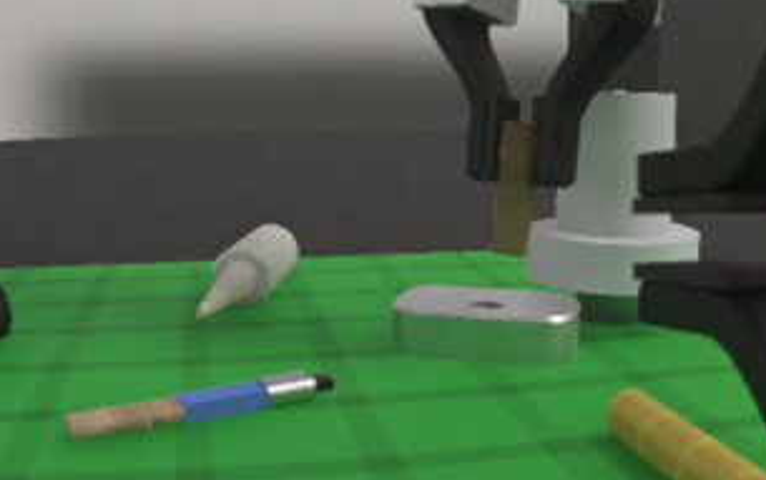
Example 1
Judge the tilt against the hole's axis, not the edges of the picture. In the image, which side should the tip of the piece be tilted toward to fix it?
Right
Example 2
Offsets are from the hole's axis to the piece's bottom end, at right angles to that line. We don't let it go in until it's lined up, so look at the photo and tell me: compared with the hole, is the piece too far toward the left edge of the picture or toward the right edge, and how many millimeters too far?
Toward the right edge, 5.8 mm
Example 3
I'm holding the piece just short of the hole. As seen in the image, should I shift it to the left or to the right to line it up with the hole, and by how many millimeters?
To the left, 5.8 mm
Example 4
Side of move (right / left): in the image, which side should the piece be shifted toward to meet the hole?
Left
